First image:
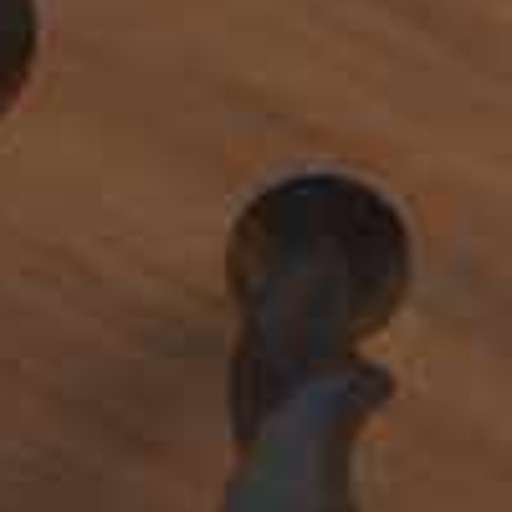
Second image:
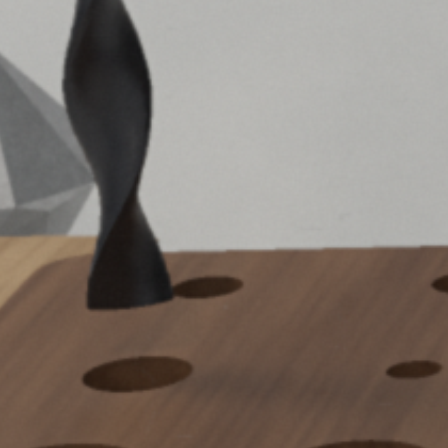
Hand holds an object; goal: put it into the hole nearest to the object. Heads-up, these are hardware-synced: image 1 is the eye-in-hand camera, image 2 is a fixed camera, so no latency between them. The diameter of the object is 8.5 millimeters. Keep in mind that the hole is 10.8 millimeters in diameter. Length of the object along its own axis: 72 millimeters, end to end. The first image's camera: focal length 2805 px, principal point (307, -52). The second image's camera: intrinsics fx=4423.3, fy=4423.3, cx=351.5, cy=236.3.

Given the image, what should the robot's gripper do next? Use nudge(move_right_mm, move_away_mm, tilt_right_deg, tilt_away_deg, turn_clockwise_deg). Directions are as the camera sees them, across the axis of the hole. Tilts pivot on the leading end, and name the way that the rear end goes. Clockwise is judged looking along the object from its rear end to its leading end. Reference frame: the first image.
nudge(0.2, 0.0, 0, 0, 0)
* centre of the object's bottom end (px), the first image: (314, 307)
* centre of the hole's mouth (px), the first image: (318, 264)
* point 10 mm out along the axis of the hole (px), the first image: (317, 324)
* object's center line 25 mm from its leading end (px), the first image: (309, 492)
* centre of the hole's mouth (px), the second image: (137, 374)
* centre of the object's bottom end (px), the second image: (130, 302)
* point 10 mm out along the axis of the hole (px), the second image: (126, 274)
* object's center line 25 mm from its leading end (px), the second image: (102, 49)
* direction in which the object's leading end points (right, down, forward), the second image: [0.09, 0.96, 0.28]
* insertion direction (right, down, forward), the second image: [0.09, 0.96, 0.28]
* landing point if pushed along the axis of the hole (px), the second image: (138, 374)
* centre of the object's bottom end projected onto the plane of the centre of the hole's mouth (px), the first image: (315, 264)

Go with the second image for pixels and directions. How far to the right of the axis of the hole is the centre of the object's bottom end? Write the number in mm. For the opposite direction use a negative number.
+0.1
